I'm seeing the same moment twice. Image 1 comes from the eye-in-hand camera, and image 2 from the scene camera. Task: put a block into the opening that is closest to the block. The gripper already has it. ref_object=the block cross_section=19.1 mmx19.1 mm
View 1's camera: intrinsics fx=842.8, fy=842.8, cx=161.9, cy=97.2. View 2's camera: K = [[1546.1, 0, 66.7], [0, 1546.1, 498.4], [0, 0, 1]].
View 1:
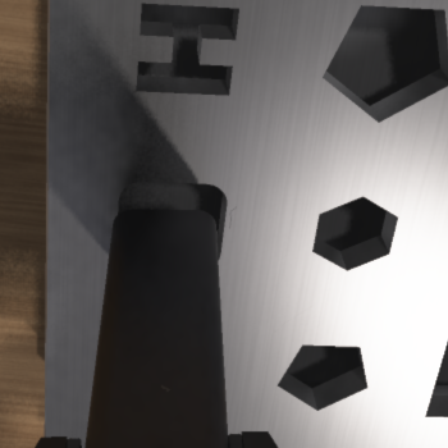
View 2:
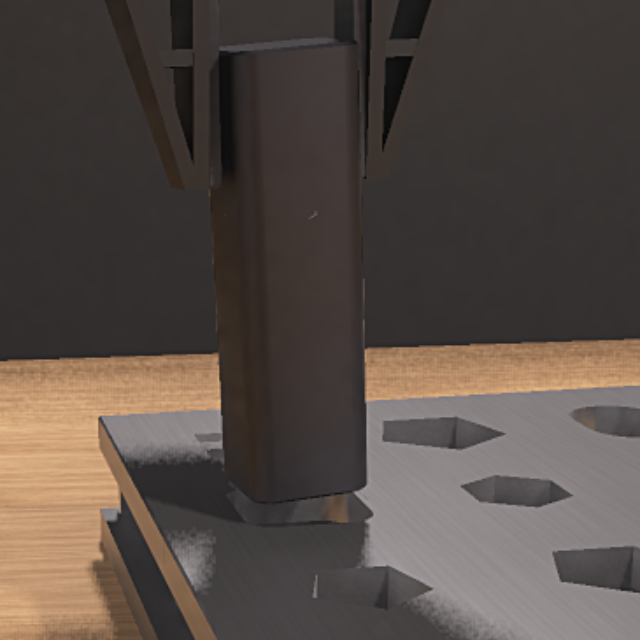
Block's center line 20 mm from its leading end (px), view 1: [162, 324]
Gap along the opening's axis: 0.0045 m
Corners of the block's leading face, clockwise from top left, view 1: [114, 210], [213, 210], [212, 287], [118, 287]
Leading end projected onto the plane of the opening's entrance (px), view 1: [163, 235]
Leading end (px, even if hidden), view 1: [164, 249]
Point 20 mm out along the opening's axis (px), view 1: [175, 297]
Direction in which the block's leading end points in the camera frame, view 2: [0.08, 0.94, 0.32]
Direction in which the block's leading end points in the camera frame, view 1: [0.02, -0.47, 0.88]
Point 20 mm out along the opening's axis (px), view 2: [300, 382]
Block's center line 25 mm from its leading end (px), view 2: [288, 325]
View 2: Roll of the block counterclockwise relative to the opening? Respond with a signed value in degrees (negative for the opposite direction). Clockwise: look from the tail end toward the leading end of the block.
+4.7
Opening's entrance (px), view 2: [298, 504]
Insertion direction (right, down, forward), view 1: [-0.03, -0.46, 0.89]
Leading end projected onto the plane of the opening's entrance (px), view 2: [294, 508]
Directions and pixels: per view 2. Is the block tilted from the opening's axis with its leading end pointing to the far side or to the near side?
Far side
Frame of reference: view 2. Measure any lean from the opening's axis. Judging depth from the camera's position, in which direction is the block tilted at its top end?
Toward the camera's position
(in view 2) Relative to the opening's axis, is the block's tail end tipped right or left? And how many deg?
2.9° left
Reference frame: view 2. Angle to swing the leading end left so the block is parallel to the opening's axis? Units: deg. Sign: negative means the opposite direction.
+2.9
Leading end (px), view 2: [294, 481]
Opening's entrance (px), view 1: [170, 227]
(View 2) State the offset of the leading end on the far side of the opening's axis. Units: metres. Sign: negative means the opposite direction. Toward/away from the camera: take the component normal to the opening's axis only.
-0.0021
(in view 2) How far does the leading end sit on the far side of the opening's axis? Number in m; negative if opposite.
-0.0021
